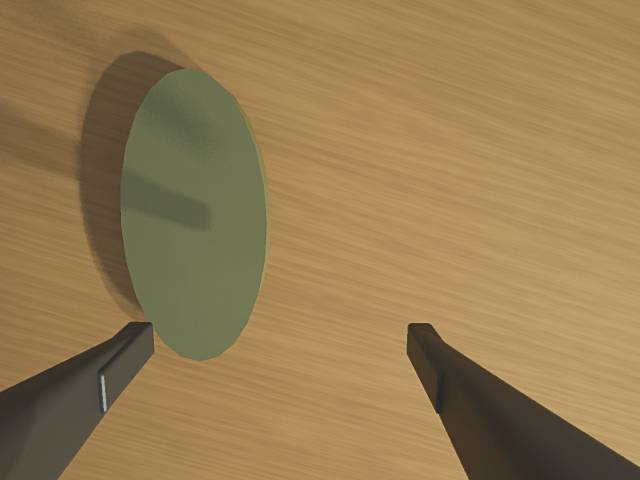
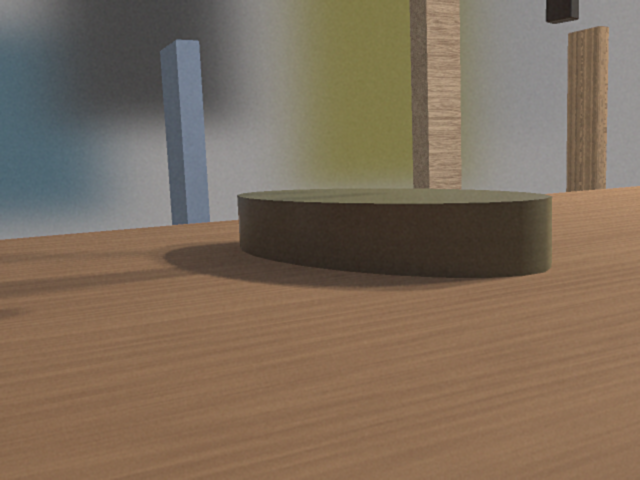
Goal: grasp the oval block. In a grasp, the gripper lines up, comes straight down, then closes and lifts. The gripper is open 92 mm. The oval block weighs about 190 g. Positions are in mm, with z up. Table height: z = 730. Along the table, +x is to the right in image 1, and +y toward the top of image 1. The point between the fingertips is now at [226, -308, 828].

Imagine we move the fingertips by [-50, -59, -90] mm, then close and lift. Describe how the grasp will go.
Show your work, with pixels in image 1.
Open fingertips: [129, 372] and [286, 372]
Their height above the table: 8 mm
Way in: clear.
Between the pads: nothing. They close 10 mm to the side of it.
Answer: The fingers miss it, and close on air.

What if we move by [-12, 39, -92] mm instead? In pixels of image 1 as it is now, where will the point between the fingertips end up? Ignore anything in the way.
[268, 206]
